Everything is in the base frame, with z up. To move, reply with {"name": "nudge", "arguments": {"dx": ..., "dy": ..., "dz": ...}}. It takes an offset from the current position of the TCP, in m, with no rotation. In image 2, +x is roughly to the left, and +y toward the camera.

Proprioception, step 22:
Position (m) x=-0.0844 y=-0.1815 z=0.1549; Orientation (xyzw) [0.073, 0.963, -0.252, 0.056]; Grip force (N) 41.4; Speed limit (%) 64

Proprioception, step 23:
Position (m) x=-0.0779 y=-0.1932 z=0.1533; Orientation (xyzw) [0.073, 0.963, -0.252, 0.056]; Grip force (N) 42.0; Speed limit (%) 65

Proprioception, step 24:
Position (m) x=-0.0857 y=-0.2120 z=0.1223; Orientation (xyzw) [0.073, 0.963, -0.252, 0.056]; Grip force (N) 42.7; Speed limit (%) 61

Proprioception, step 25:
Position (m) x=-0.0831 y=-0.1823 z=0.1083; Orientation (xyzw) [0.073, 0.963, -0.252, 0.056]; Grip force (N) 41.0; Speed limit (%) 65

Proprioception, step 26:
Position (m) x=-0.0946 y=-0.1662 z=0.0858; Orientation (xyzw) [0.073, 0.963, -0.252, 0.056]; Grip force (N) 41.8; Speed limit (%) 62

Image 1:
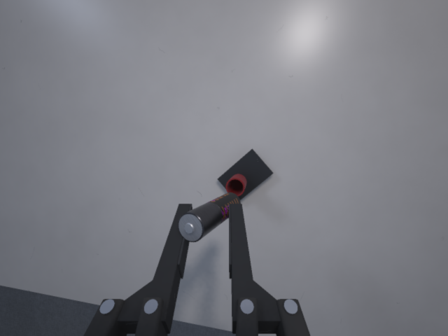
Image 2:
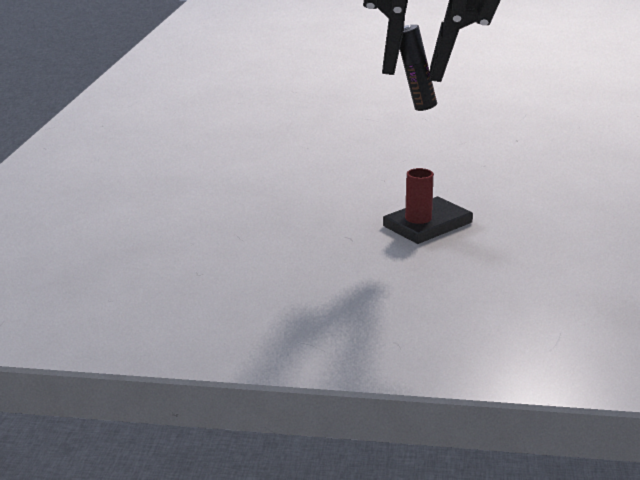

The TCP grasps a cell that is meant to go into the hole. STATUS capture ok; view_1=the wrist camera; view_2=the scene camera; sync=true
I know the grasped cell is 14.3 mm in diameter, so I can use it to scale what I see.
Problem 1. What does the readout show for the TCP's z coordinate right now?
0.0858 m
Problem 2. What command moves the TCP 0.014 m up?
{"name": "nudge", "arguments": {"dx": 0.0000, "dy": 0.0000, "dz": 0.0140}}
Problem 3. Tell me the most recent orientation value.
[0.073, 0.963, -0.252, 0.056]
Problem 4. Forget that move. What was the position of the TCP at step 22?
x=-0.0844 y=-0.1815 z=0.1549
